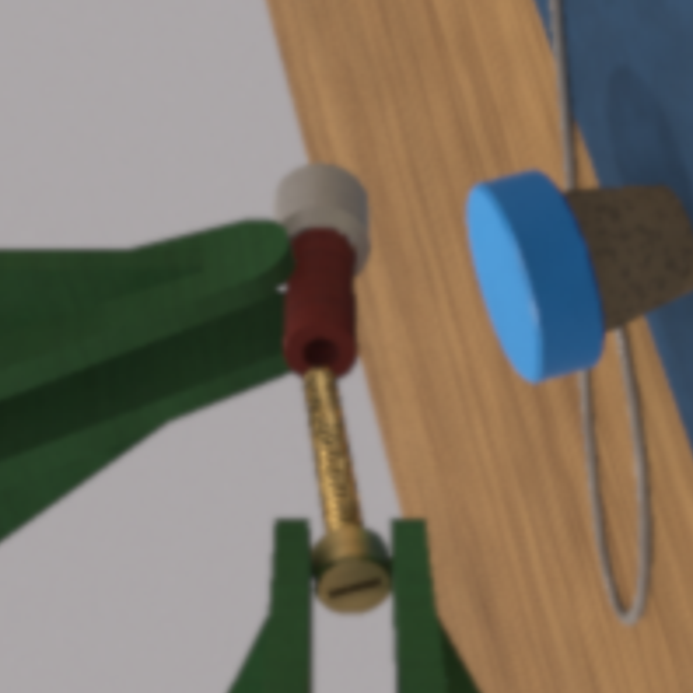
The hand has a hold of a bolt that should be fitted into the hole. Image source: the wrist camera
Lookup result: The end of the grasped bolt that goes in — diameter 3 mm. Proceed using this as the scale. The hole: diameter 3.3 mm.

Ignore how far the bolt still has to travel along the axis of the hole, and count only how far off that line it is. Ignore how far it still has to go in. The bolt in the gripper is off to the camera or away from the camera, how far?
To the camera, 1 mm.
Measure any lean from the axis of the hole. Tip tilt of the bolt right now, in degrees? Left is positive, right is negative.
+6.4°
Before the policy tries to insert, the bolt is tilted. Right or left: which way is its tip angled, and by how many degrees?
Left, 6.4 degrees
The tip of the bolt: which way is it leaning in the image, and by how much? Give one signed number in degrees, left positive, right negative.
6.4°
